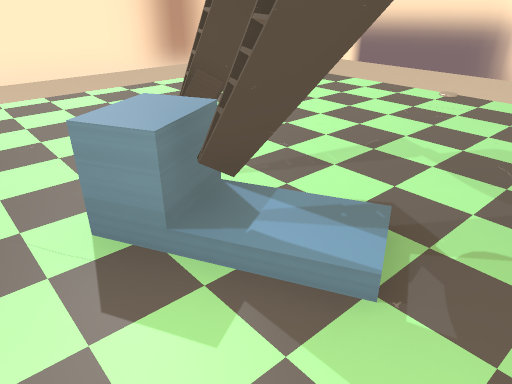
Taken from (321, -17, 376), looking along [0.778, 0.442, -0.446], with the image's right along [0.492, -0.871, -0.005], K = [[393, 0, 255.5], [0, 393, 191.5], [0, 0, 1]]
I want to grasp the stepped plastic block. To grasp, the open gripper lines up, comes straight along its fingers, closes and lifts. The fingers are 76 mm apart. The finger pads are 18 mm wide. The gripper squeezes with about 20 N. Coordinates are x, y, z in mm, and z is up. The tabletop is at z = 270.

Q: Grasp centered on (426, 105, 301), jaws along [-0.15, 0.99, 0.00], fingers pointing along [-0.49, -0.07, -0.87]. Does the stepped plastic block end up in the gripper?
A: Yes
